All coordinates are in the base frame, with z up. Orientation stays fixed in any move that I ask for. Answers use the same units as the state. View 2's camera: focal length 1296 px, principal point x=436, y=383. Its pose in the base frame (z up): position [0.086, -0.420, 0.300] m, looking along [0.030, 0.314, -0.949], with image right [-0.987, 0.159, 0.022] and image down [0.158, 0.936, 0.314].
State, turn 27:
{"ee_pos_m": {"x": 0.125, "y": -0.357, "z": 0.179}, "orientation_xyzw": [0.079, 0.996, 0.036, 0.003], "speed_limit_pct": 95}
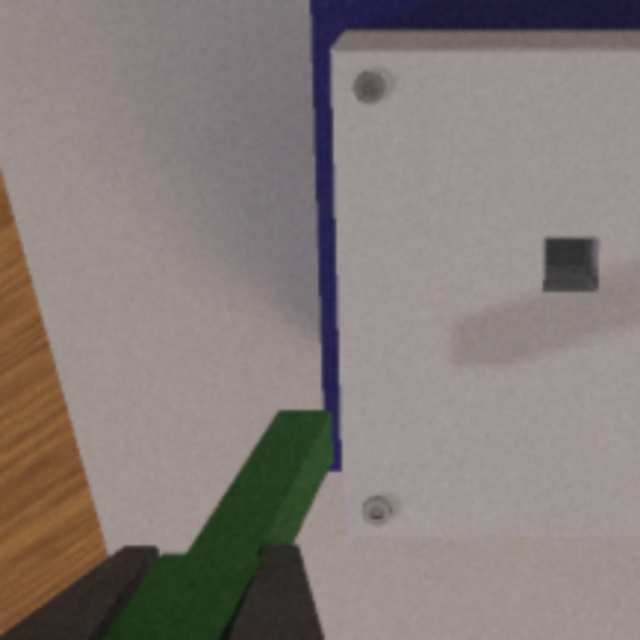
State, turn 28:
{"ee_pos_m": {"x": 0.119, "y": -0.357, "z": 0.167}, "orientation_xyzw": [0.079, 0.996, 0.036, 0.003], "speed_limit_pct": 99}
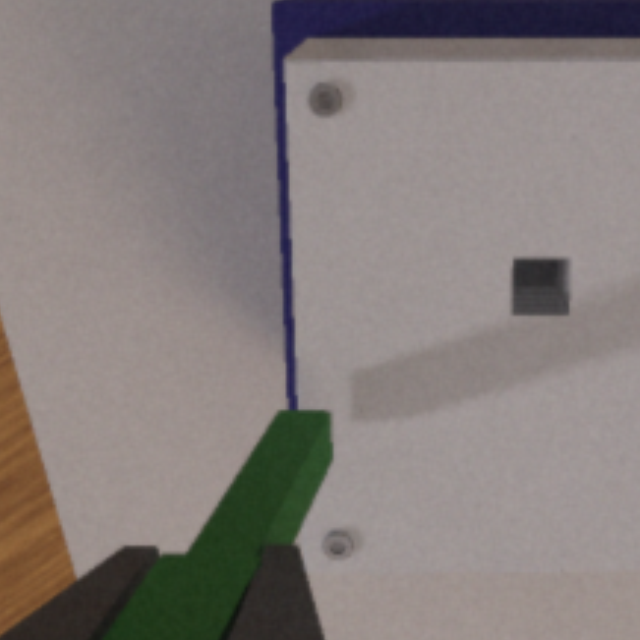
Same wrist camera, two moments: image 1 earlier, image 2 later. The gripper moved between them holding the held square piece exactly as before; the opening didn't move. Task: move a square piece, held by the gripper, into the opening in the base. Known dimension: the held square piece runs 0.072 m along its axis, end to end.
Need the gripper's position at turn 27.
{"x": 0.125, "y": -0.357, "z": 0.179}
